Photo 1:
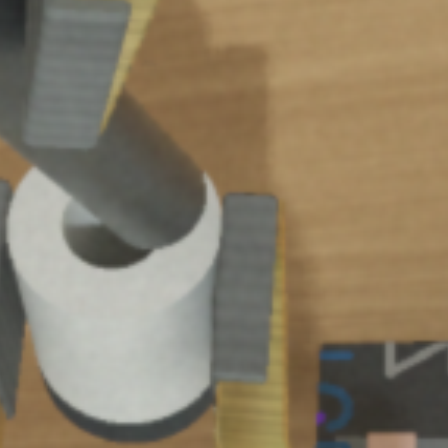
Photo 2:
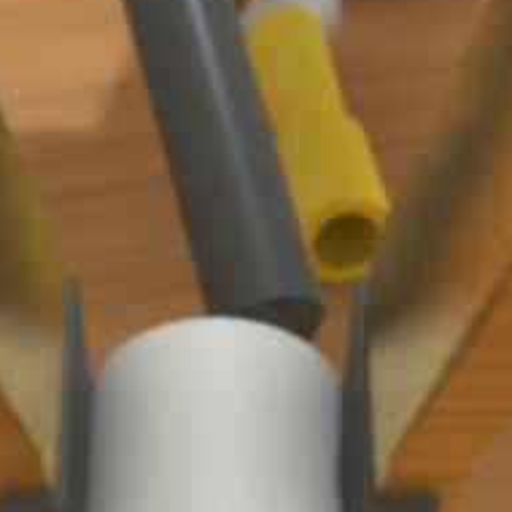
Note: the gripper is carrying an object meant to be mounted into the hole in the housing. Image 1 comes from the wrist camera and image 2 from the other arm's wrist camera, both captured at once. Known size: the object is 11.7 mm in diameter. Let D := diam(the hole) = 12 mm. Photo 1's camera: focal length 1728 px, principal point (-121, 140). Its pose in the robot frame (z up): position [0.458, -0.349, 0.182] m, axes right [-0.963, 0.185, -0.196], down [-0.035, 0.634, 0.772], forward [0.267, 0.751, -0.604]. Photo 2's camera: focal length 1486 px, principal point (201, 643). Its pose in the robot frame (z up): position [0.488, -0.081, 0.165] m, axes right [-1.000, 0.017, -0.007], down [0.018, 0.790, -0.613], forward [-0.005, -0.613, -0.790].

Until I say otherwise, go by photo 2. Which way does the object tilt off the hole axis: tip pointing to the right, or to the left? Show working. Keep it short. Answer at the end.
Tip at (272, 337)
30 mm back along its center line: (202, 90)
If it were straight, that would be at (268, 130)
The difference has a component of 65.2 px to the left
At about 9.24 px/mm, that's 65.2 / 9.24 = 7.1 mm
Its back end leans asin(7.1 / 30) = 14° that way, so its tip points to the right
So: Right
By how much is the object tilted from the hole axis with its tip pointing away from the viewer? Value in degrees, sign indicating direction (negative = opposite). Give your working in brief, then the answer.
Tip at (272, 337)
30 mm back along its center line: (202, 90)
If it were straight, that would be at (268, 130)
The difference has a component of 52.0 px toward the viewer
At about 7.5 px/mm, that's 52.0 / 7.5 = 6.9 mm
Its back end leans asin(6.9 / 30) = 13° that way, so its tip points away from the viewer
So: 13
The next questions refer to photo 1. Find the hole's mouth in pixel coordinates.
(113, 223)
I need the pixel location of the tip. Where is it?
(158, 200)
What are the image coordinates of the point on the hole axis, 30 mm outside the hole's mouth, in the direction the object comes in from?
(92, 77)
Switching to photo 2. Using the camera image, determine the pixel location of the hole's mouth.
(216, 404)
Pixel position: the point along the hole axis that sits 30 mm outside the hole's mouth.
(217, 188)
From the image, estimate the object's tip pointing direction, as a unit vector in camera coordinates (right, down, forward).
[0.23, 0.93, -0.28]
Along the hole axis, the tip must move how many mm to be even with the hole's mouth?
7.8 mm
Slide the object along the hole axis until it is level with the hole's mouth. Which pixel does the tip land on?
(273, 397)
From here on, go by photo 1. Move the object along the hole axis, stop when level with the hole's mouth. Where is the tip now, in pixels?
(161, 234)
